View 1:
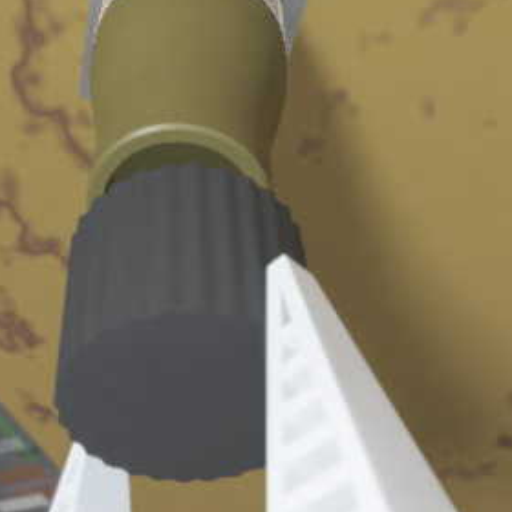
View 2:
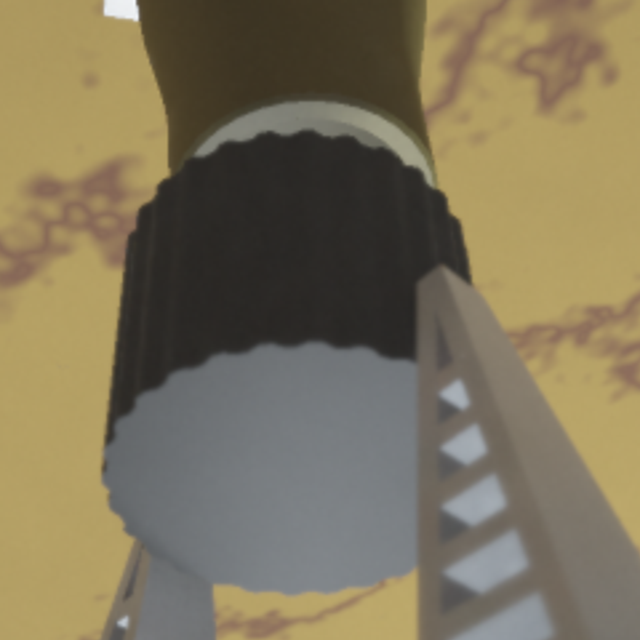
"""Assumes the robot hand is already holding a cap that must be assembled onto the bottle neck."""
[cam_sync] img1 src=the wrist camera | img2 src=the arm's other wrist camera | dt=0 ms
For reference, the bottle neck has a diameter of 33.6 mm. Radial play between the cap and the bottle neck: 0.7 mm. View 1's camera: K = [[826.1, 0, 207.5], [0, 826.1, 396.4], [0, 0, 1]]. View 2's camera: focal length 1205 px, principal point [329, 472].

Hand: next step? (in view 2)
Tilt the cap's back end 2.8° to the right and 2.7° further from the camera, pivoting on its leading end. Shift the cap 1.8 mm to the right and 1.7 mm further from the camera. Then slide it straight on.
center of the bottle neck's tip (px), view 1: [179, 210]
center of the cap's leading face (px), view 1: [187, 262]
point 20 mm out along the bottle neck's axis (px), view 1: [174, 283]
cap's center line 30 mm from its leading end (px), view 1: [190, 398]
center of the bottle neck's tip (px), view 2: [305, 211]
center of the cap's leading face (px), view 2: [297, 274]
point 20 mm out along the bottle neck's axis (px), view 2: [318, 327]
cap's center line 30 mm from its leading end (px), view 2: [301, 473]
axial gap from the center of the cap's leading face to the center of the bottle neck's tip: 12.8 mm
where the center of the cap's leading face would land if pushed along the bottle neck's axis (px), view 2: [290, 202]
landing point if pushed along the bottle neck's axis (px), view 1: [189, 218]
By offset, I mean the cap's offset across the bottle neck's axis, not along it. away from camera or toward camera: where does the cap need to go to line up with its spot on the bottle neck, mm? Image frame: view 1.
toward camera, 1.4 mm
